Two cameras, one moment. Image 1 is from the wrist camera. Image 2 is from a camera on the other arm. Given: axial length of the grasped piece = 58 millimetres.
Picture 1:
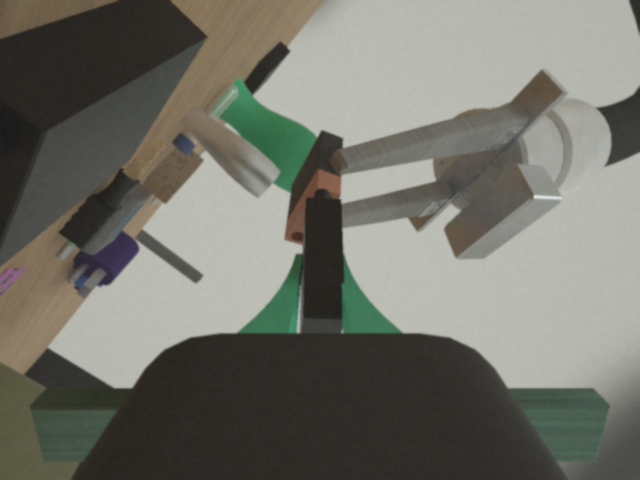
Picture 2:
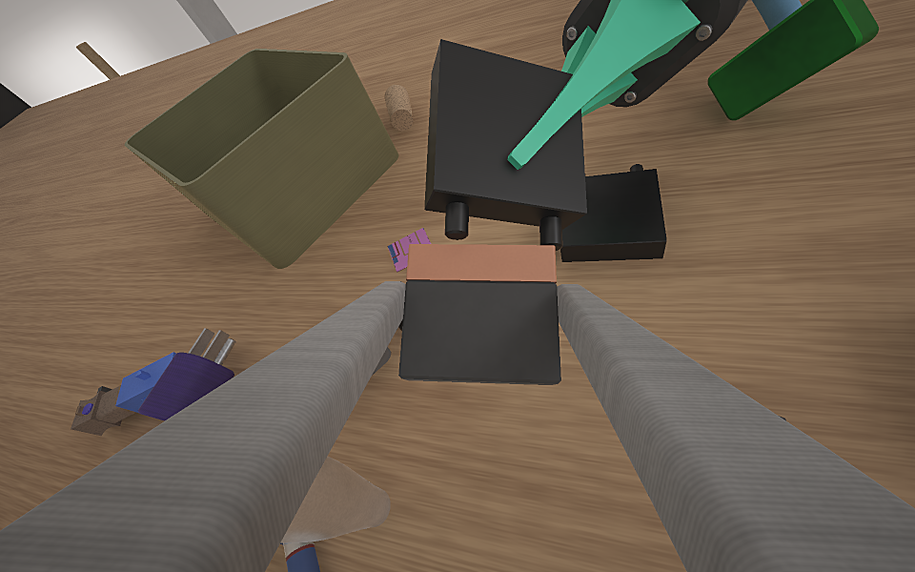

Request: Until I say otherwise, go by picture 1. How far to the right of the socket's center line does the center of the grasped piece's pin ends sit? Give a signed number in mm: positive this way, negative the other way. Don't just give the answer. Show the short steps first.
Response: Tip at (319, 215), socket at (310, 219)
Gap along the axis ≈ 2.4 mm
Pushed straight in, it lands at (319, 211)
Its miss has a component of 8.7 px to the right
Scale that way ≈ 2.28 px/mm
Offset = 8.7 / 2.28 = 3.8 mm
So: 3.8
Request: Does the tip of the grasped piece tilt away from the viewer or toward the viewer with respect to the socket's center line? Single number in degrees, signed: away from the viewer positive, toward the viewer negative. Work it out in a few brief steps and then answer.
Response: Tip at (319, 215)
50 mm back along its center line: (319, 325)
If it were straight, that would be at (310, 323)
The difference has a component of 1.5 px away from the viewer
At about 1.19 px/mm, that's 1.5 / 1.19 = 1.3 mm
Its rear end leans asin(1.3 / 50) = 1° that way, so its tip points toward the viewer
So: -1
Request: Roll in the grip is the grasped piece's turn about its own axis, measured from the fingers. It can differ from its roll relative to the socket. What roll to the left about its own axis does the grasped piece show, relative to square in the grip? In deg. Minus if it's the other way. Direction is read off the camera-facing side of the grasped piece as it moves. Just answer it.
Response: -4
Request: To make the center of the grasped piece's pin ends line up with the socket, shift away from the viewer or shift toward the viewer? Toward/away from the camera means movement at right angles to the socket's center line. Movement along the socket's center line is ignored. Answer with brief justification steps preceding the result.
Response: Picture 1: tip at (319, 215), socket at (310, 219)
Picture 2: tip at (505, 242), socket at (480, 252)
Let g be the gap along the axis, d the offset away from picture 1's camera, and s the offset to the right in picture 1
s ≈ 3.8 mm
In picture 1 it looks -2.0 mm out along the axis: 0.78 g + 0.63 d - 0.01 s = -2.0
In picture 2 it looks 7.0 mm across the axis (right is positive): -0.94 d + 0.33 s = 7.0
Solving: g = 2.4 mm, d = -6.1 mm
So: away
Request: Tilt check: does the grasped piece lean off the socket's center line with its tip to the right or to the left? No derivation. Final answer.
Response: left
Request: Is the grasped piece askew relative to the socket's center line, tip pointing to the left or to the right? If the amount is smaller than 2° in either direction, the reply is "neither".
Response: left
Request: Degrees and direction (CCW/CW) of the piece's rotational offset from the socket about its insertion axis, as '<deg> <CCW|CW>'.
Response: 19 CCW
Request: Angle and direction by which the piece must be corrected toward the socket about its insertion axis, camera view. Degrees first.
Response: 19° clockwise
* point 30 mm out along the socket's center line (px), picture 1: (304, 277)
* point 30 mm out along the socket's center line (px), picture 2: (482, 163)
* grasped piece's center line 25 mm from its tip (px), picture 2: (505, 164)
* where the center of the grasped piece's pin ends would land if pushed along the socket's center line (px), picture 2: (505, 250)
